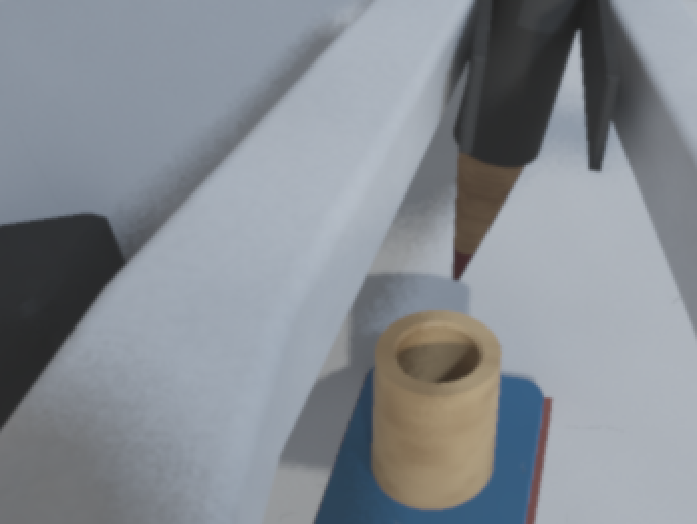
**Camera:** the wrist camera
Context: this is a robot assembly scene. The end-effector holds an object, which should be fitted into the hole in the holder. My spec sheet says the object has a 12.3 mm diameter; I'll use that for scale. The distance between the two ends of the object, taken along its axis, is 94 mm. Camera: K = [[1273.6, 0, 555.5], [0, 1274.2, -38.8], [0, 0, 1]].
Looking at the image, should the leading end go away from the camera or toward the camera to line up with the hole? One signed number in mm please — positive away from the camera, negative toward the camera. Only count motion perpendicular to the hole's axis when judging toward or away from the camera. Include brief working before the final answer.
Leading end at (456, 278), hole at (438, 351)
Gap along the axis ≈ 17.7 mm
Pushed straight in, it lands at (450, 374)
Its miss has a component of 22.9 px toward the camera
Scale that way ≈ 4.52 px/mm
Offset = 22.9 / 4.52 = 5.1 mm
Final answer: +5.1
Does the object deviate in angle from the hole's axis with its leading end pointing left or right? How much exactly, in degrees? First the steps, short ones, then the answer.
Leading end at (456, 278)
30 mm back along its center line: (505, 109)
If it were straight, that would be at (466, 98)
The difference has a component of 39.3 px right
At about 7.38 px/mm, that's 39.3 / 7.38 = 5.3 mm
Its tail end leans asin(5.3 / 30) = 10° that way, so its leading end points left
Final answer: Left, 10°
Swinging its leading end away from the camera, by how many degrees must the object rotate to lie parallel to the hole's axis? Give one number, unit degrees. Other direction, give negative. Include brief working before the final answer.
If it were straight, the object would be seen about 52° from end-on
It's seen about 50° from end-on
Its tail end leans 52 - 50 = 2° toward the camera, so its leading end points away from the camera
Final answer: -2
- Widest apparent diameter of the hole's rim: 84 px
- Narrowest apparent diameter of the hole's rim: 57 px
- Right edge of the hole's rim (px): (480, 352)
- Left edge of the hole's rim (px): (396, 349)
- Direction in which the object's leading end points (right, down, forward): [-0.26, 0.87, 0.43]
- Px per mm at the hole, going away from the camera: 4.4
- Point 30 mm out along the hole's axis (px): (446, 187)
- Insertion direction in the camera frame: [-0.08, 0.91, 0.40]
